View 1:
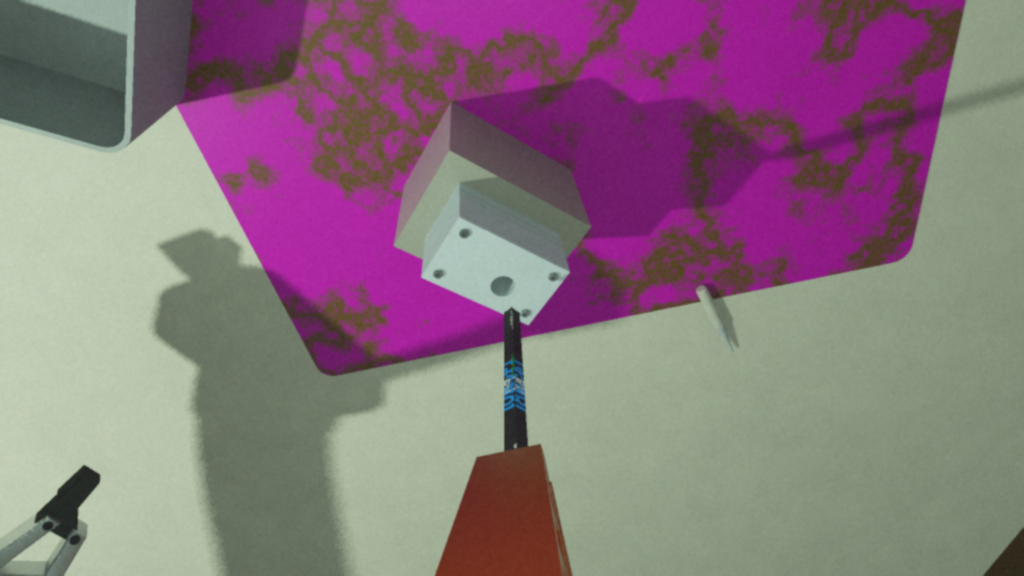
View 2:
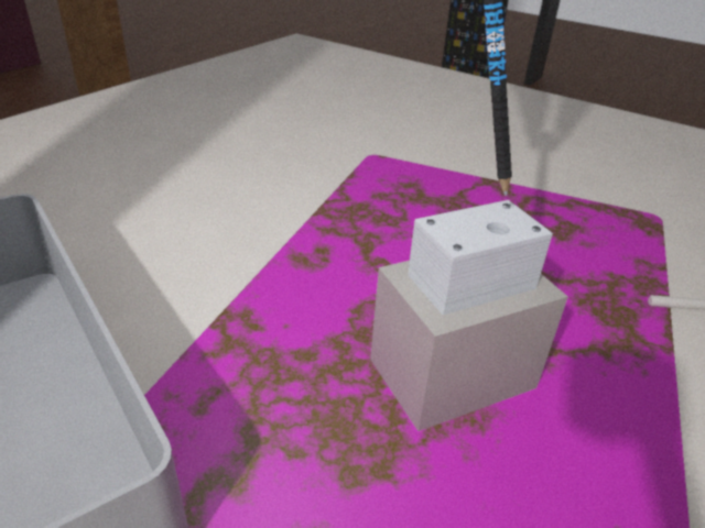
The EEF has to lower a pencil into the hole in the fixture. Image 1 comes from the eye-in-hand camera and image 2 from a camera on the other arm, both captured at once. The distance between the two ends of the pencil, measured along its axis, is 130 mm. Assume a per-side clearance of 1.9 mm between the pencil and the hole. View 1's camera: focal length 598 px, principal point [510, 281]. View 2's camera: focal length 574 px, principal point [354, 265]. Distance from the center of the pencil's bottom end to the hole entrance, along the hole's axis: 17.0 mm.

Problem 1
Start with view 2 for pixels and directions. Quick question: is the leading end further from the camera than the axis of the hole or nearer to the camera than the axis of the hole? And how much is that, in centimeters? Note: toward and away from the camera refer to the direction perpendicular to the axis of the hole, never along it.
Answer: Further, 0.3 cm

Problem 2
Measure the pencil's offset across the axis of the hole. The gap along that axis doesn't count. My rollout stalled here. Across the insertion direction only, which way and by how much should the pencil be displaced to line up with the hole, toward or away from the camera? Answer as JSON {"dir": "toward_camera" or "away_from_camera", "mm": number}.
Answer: {"dir": "toward_camera", "mm": 3}

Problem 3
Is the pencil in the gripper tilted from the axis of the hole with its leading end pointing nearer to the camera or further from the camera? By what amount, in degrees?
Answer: Nearer, 0.7°

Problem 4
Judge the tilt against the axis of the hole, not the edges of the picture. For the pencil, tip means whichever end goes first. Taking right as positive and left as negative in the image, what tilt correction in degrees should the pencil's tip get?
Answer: -14.9°
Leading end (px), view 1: [511, 307]
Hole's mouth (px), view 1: [502, 286]
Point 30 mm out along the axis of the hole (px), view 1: [507, 328]
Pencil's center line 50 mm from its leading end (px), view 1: [513, 362]
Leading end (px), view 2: [505, 195]
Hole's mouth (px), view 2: [498, 228]
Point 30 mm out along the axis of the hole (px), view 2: [510, 172]
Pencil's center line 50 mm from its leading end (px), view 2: [498, 89]
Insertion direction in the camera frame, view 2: [-0.05, 0.81, 0.58]
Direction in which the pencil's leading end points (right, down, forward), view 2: [0.19, 0.85, 0.50]
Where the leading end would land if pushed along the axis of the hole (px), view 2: [498, 225]
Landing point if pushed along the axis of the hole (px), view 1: [508, 284]
